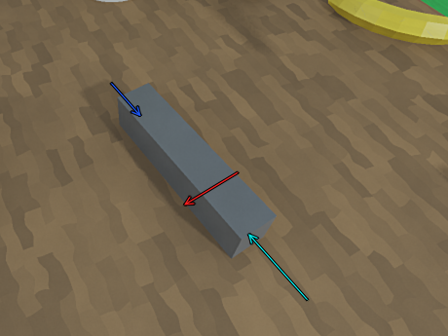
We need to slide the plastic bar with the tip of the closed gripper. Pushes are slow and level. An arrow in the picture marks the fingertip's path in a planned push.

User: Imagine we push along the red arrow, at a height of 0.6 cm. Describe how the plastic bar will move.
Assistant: It slides, and turns clockwise by about 25° (seen from above).
